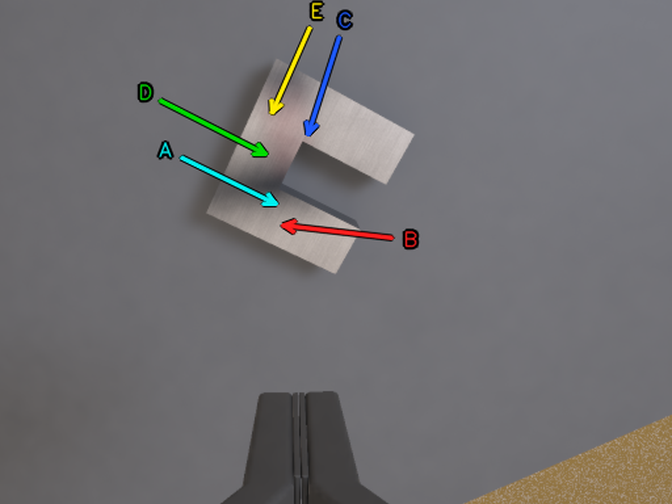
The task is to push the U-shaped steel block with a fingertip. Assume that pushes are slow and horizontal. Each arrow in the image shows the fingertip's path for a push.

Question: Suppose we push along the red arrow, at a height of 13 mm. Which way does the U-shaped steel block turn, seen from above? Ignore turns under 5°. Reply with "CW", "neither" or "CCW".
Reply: CW

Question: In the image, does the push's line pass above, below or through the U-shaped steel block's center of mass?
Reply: Below it

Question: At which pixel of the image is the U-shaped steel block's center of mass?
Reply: (301, 168)

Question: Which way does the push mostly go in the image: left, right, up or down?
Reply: left

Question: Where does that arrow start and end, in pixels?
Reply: From (391, 237) to (283, 225)
